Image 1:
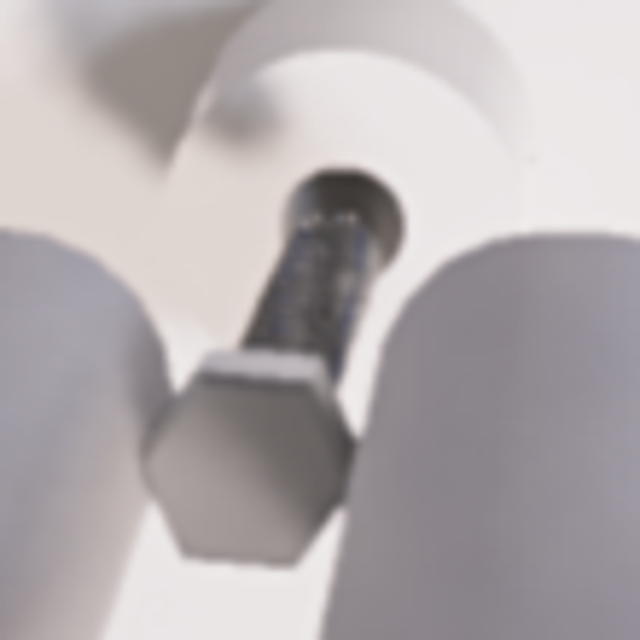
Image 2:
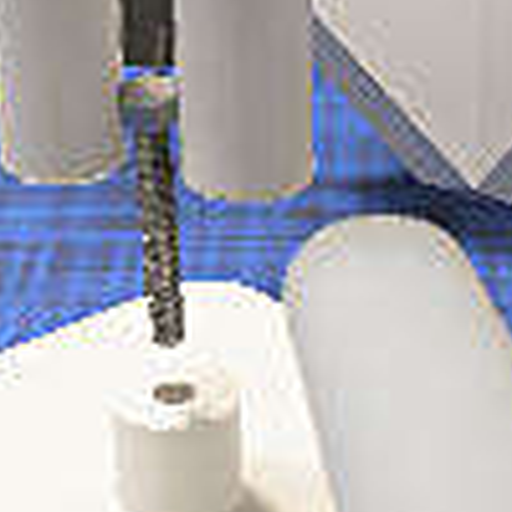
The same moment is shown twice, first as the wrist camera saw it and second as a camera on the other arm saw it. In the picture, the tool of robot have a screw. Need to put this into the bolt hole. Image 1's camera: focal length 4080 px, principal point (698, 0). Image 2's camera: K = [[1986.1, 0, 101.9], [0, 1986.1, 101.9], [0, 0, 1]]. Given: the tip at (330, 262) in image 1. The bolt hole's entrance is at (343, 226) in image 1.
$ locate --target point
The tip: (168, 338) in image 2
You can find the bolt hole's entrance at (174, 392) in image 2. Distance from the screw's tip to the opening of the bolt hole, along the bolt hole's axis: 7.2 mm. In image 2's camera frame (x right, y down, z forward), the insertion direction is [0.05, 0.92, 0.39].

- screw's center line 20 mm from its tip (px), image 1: (279, 389)
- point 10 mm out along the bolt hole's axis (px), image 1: (322, 304)
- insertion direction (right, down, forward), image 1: [0.00, -0.24, 0.97]
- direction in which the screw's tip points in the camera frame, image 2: [0.08, 0.88, 0.47]
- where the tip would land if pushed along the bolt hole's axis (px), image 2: (171, 395)
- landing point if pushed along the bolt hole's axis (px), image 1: (345, 208)

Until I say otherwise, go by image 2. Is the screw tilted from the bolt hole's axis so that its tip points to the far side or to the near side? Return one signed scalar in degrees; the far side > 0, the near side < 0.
5.3

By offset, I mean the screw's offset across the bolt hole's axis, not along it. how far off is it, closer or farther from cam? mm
closer, 0.7 mm

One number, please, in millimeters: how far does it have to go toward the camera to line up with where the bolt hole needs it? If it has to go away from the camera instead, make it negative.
-0.7 mm

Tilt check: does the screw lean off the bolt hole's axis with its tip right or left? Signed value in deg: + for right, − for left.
1.5
